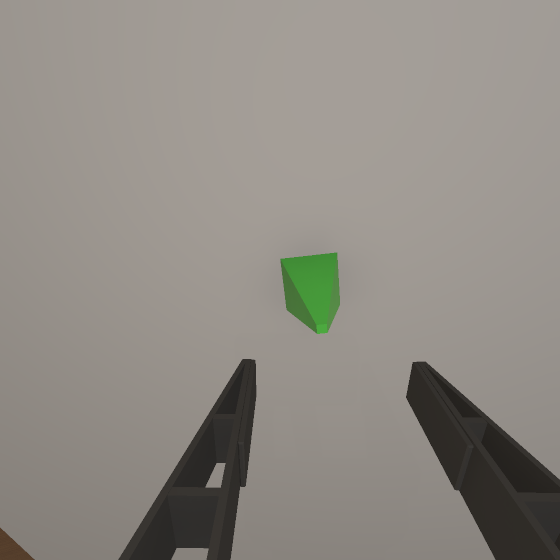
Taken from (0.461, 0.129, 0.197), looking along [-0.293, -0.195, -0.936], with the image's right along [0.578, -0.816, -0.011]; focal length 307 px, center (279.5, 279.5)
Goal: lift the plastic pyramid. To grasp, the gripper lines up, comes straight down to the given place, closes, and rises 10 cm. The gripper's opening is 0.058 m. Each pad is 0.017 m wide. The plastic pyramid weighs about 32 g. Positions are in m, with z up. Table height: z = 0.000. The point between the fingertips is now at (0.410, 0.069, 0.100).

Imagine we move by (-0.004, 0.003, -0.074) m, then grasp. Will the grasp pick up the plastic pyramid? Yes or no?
Yes

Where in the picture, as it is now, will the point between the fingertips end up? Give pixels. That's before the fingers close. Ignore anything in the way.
(305, 300)

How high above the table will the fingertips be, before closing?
0.026 m
